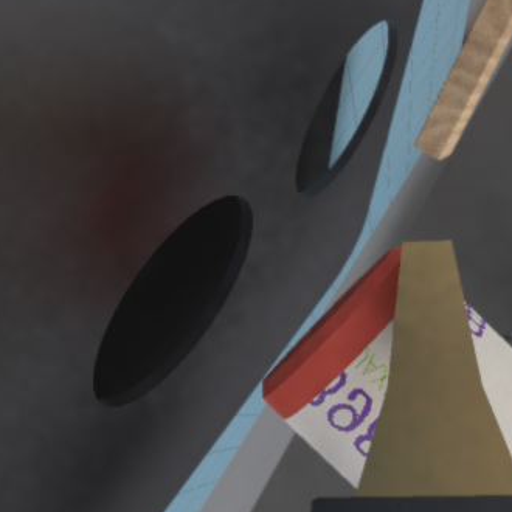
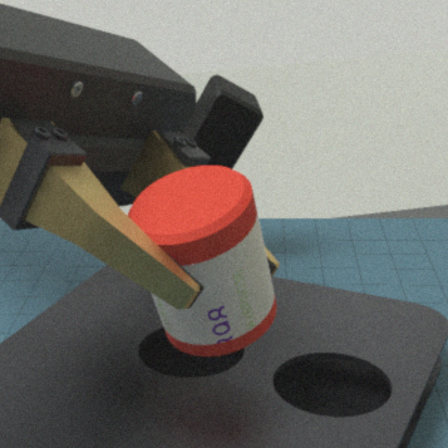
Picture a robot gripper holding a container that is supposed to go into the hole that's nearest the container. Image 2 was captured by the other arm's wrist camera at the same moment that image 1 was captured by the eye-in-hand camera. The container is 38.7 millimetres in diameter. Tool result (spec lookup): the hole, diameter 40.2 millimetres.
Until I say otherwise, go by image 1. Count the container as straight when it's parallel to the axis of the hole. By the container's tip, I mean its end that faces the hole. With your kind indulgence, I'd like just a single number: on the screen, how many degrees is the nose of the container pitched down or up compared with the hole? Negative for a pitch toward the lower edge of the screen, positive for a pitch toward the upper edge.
+12.6°
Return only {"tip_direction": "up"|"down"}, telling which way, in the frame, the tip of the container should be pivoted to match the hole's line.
{"tip_direction": "down"}
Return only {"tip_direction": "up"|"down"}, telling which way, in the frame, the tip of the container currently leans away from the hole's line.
{"tip_direction": "up"}
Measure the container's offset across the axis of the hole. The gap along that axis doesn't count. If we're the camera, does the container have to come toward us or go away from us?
toward us
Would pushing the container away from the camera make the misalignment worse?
Yes
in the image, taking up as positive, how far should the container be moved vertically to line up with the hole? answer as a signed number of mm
-11.4 mm
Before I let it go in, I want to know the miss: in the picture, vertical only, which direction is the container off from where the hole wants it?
Up
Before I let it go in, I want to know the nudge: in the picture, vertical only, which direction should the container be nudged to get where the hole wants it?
Down
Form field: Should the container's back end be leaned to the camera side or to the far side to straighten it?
The back end should be leaned 12.3° to the camera side.
